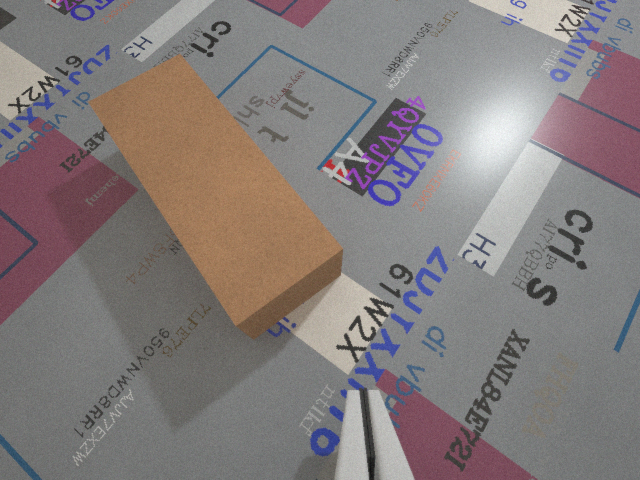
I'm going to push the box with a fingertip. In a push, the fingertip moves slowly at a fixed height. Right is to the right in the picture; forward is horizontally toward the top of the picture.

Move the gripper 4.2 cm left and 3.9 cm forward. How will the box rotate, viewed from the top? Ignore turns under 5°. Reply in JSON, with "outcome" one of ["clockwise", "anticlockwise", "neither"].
{"outcome": "clockwise"}

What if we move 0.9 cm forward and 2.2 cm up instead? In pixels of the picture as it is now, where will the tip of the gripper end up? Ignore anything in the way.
(366, 364)
